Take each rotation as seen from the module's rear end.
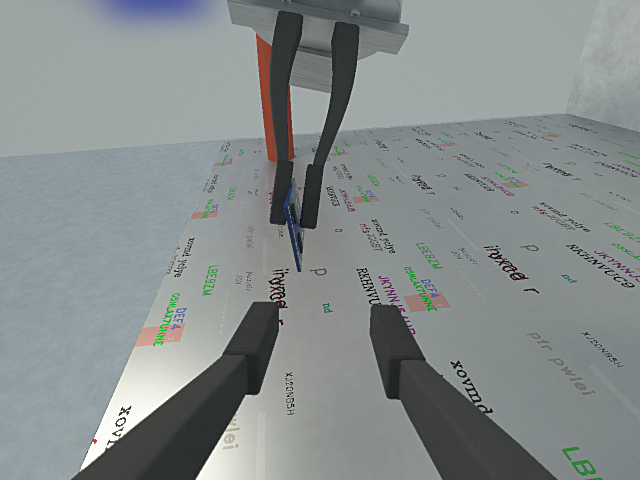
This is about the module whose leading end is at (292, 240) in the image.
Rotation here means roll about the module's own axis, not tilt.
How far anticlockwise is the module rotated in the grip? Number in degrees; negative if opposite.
-19
